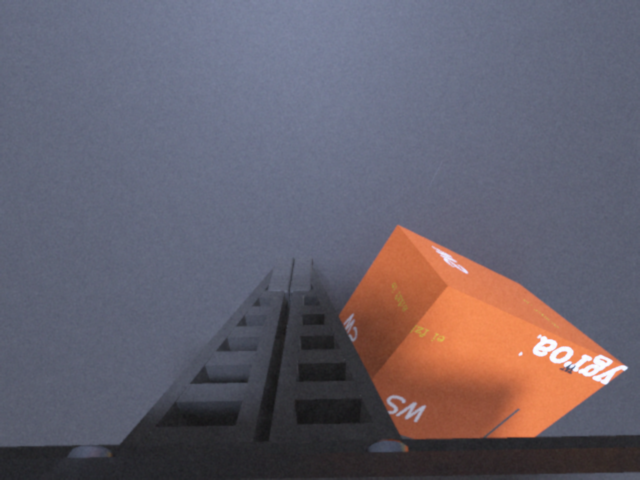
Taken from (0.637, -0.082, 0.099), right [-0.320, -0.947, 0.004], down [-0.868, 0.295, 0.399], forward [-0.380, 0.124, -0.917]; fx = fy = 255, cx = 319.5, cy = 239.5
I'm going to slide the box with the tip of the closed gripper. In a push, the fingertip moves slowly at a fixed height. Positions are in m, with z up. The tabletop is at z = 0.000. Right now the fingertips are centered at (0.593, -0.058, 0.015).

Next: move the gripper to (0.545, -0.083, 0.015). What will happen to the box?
It slides, and turns counterclockwise by about 30° (seen from above).
